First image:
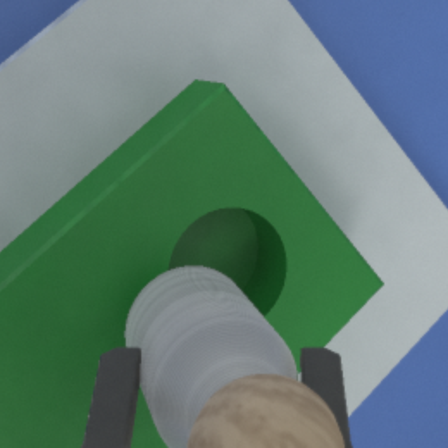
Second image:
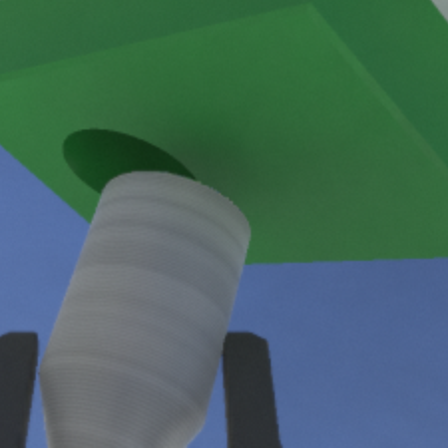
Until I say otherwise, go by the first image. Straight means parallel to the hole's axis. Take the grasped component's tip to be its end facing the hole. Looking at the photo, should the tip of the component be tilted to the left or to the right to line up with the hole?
To the left.
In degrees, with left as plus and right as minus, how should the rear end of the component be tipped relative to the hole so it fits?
-4.4°
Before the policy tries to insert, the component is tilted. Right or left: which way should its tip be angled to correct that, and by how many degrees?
Left, 4.4 degrees
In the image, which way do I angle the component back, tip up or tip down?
Tip down
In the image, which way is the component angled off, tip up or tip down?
Tip up
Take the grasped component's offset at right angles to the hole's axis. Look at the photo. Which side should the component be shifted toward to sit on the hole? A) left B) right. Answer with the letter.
B
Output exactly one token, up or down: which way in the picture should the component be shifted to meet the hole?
up
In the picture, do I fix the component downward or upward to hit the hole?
Fix it upward in the picture.
